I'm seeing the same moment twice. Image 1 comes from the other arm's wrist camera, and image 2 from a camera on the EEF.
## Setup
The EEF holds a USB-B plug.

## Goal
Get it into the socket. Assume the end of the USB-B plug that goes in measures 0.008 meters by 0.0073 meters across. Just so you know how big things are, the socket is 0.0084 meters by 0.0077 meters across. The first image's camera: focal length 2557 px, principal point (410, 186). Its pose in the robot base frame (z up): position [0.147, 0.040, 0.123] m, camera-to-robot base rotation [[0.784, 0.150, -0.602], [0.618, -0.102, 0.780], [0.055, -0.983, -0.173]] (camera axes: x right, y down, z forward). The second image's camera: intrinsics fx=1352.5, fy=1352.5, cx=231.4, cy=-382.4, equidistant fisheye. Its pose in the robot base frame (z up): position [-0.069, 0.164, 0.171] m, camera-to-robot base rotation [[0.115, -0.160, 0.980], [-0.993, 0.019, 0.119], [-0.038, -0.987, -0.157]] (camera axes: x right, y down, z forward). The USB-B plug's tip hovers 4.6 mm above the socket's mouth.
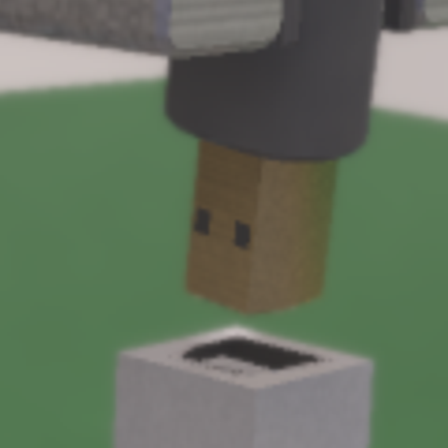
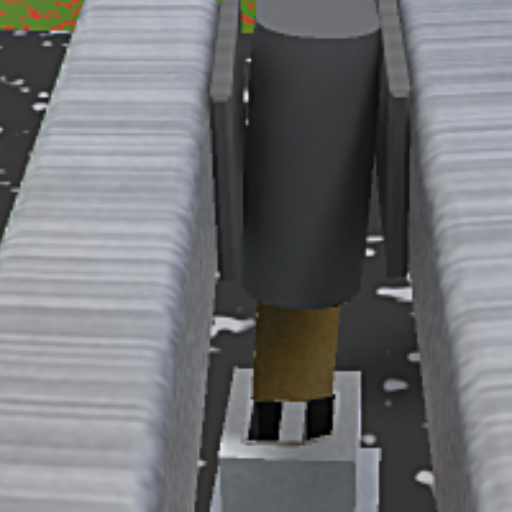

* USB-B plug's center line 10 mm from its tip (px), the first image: (261, 159)
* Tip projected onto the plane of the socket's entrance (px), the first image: (243, 356)
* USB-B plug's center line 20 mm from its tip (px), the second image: (305, 195)
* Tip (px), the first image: (246, 293)
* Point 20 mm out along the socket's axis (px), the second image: (288, 250)
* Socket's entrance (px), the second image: (292, 413)
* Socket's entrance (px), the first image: (245, 356)
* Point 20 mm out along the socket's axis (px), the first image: (258, 77)
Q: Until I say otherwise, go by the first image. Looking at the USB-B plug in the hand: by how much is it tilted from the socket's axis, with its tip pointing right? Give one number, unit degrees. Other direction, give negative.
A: -3
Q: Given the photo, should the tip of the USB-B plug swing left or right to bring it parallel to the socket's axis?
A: Right
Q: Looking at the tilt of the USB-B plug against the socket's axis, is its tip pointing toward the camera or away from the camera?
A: Away
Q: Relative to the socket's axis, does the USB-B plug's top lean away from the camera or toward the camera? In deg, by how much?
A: 8° toward
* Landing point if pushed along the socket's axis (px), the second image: (292, 414)
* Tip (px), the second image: (291, 380)
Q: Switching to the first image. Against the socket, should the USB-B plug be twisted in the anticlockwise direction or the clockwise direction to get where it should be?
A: clockwise
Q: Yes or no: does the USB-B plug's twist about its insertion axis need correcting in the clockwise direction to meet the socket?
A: Yes
